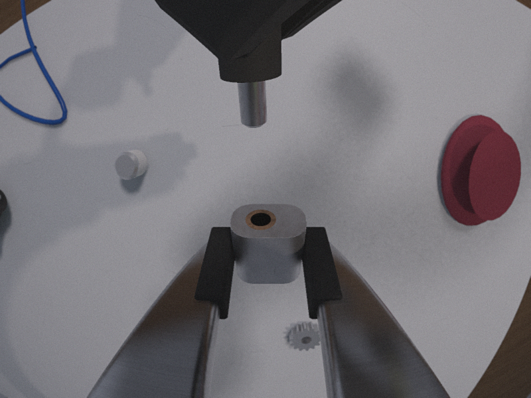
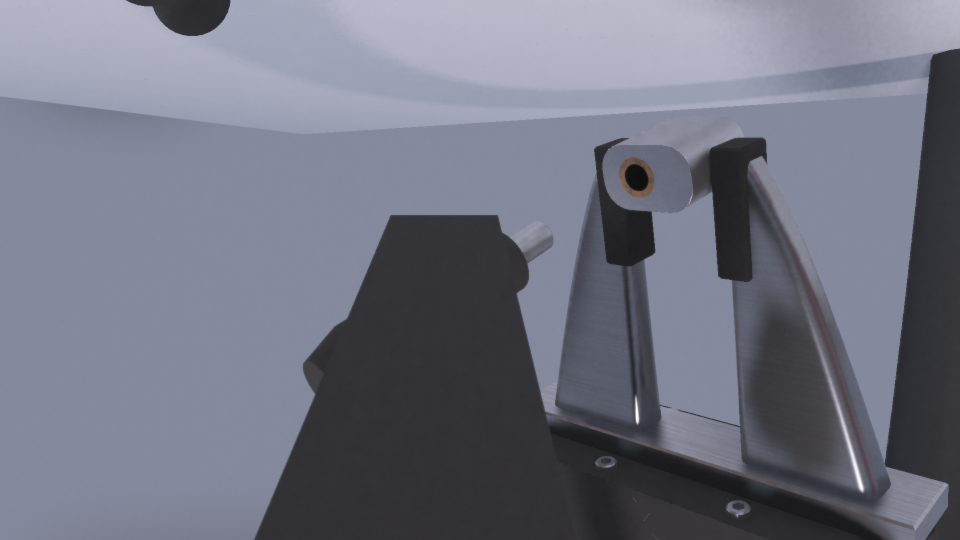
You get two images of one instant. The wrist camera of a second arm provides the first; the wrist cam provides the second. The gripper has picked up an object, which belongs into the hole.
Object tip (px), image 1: (254, 124)
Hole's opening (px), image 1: (260, 219)
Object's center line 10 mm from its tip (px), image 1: (251, 78)
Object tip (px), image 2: (544, 233)
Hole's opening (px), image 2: (636, 177)
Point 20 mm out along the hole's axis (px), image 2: (574, 211)
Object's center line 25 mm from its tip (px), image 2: (445, 299)
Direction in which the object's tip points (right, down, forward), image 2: [0.69, -0.46, 0.56]
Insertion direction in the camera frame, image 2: [0.69, -0.38, 0.61]
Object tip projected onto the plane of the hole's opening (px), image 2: (634, 184)
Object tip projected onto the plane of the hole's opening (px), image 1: (257, 222)
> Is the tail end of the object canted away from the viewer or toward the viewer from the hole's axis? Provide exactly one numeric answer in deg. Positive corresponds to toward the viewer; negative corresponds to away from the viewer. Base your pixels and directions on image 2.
-4
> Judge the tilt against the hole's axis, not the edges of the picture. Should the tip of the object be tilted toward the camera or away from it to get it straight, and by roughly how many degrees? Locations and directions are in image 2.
Away from the camera, 4°
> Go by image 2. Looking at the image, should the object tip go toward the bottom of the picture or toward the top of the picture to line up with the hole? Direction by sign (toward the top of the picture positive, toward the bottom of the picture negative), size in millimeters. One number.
0.9
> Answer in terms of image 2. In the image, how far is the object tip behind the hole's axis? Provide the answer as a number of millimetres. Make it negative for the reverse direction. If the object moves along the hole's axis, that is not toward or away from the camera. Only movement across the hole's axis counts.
1.4
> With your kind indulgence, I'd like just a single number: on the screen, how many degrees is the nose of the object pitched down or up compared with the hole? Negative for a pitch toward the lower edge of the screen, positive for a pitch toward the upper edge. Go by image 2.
+4°
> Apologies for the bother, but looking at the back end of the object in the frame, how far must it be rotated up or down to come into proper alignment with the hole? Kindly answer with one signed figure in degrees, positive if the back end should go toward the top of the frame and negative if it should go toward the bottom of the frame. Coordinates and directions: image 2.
+4°
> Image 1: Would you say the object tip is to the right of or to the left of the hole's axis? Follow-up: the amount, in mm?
0.9 mm left
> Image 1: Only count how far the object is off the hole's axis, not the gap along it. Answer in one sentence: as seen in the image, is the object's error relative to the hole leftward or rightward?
Its error is leftward.
